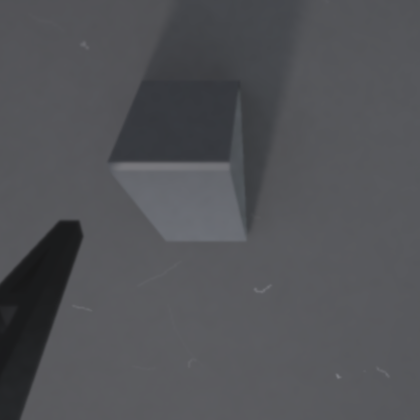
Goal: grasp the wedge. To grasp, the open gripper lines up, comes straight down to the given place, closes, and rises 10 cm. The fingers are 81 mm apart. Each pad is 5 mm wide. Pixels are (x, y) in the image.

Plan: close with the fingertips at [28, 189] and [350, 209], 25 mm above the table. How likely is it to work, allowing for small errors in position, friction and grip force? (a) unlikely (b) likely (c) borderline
c
